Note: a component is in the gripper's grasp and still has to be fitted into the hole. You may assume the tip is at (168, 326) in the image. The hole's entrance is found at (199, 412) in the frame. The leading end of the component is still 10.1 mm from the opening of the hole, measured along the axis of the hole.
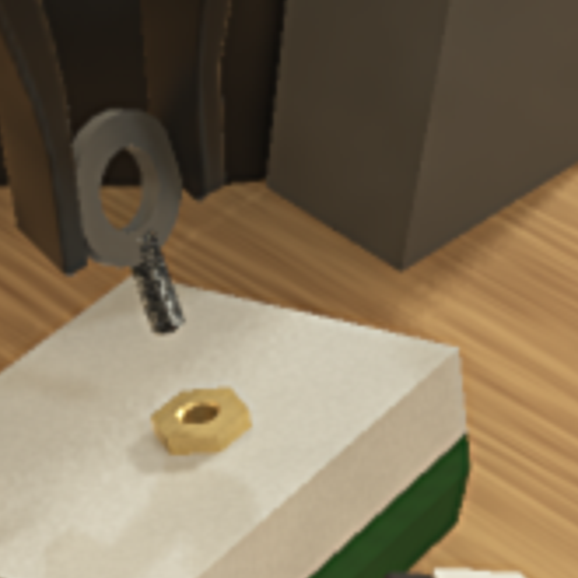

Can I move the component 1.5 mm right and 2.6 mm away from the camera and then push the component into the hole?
No. That move goes the wrong way. Swing the component's back end 7° right and 3° towards the camera, pivoting on its tip. Move the component 1.5 mm right and 2.6 mm towards the camera. Then slide it straight in.
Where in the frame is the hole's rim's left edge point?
(180, 416)
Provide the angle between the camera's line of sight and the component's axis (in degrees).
64
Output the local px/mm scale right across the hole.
8.9
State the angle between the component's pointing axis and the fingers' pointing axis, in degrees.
24
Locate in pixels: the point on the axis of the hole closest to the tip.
(184, 335)
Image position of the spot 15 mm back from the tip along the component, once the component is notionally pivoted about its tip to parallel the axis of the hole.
(144, 205)
